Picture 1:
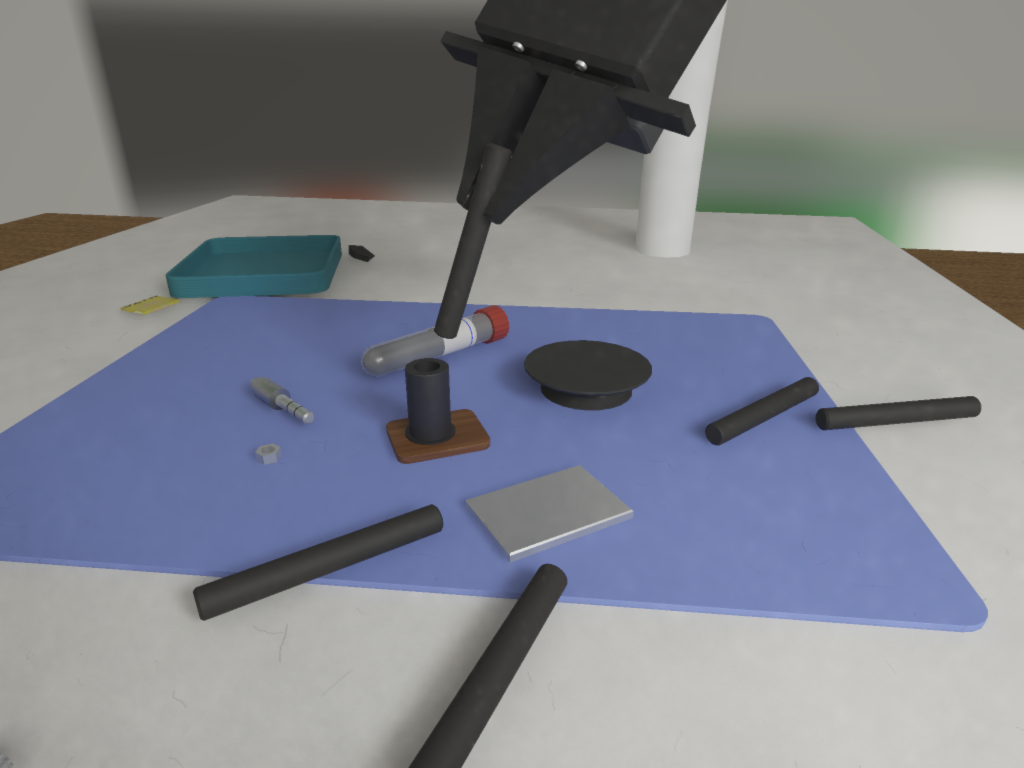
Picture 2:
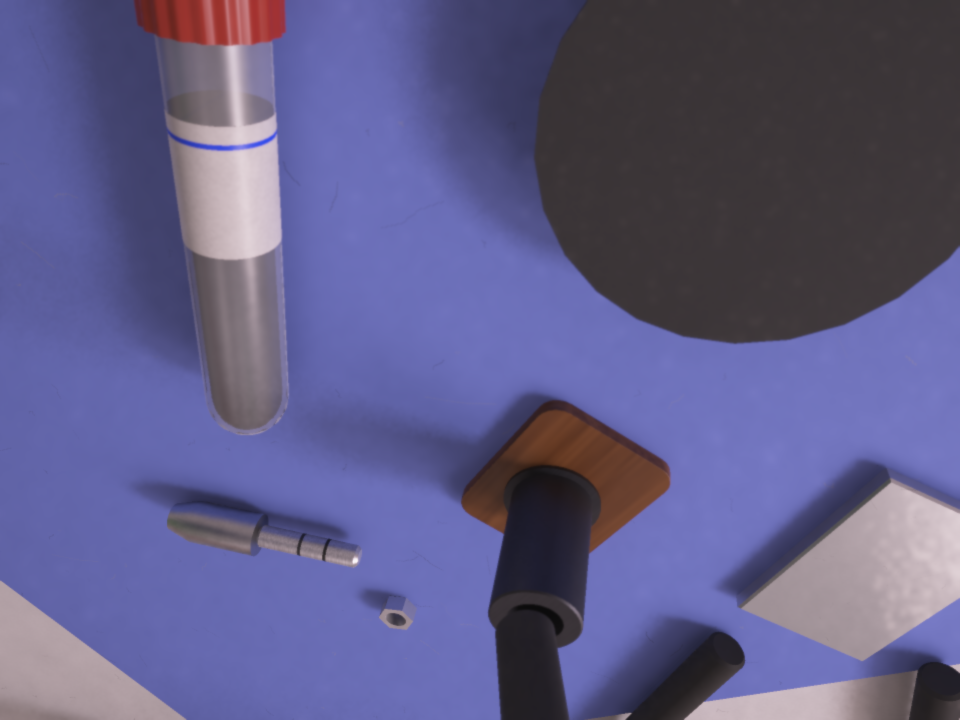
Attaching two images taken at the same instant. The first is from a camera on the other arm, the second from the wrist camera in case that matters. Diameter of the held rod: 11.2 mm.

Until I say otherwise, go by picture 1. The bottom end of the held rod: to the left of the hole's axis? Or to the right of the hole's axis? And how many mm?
right, 9.0 mm
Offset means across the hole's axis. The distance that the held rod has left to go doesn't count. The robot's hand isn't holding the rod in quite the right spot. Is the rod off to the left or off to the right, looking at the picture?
It's off to the right.
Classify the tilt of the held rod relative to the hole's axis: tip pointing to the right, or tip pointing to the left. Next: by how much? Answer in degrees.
left, 18°
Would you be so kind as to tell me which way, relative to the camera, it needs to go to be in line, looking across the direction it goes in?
Toward the camera
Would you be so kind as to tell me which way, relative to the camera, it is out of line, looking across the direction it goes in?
Away from the camera
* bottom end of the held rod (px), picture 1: (444, 334)
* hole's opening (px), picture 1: (426, 366)
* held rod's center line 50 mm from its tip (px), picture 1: (474, 233)
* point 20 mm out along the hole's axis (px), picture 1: (424, 325)
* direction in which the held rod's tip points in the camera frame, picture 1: [-0.30, 0.87, 0.38]
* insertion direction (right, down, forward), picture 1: [-0.01, 0.90, 0.43]
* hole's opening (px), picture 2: (534, 622)
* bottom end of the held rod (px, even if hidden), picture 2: (524, 629)
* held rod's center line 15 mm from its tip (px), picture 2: (531, 694)
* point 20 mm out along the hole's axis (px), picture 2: (521, 713)
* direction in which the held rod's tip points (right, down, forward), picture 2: [-0.03, -0.40, 0.92]
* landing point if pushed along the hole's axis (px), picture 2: (531, 580)
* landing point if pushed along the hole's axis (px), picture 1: (445, 356)
